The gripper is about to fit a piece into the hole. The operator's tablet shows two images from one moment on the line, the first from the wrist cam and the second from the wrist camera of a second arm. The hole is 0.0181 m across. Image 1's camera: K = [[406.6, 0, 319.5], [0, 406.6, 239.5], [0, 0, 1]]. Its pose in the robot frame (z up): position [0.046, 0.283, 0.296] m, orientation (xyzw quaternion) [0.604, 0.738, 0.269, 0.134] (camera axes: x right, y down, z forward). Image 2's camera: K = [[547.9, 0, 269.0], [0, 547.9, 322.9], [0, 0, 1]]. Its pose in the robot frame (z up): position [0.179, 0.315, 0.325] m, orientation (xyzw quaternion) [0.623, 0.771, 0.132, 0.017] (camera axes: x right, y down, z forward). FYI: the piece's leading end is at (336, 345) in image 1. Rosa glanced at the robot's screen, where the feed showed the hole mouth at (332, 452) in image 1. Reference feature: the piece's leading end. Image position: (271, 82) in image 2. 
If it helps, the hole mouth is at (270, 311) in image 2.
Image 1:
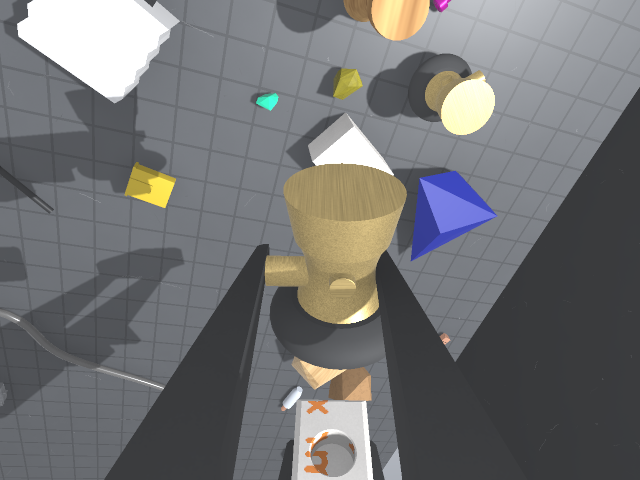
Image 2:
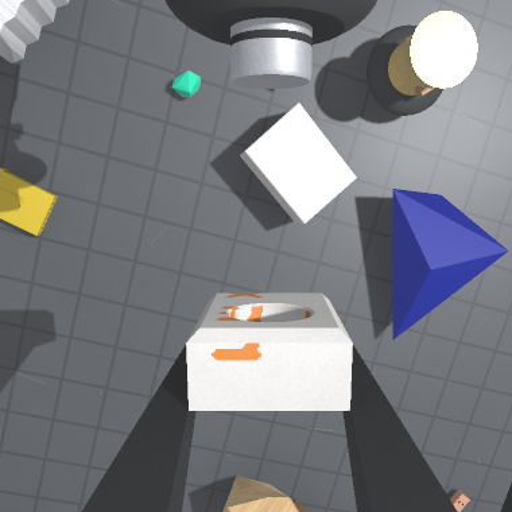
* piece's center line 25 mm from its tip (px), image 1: (339, 293)
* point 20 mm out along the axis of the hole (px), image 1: (334, 423)
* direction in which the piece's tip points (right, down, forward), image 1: [-0.01, 0.82, 0.57]
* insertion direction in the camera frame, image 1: [-0.01, 0.82, 0.57]
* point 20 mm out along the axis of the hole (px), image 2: (270, 217)
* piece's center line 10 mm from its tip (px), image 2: (271, 31)
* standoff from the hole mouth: 48.5 mm
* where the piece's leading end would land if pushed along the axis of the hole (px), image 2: (271, 300)
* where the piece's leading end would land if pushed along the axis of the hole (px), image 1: (332, 422)

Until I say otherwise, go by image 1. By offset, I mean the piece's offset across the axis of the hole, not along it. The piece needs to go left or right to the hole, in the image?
Right

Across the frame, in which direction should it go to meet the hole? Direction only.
right

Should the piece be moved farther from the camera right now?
No

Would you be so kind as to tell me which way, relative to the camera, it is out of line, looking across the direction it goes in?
Away from the camera
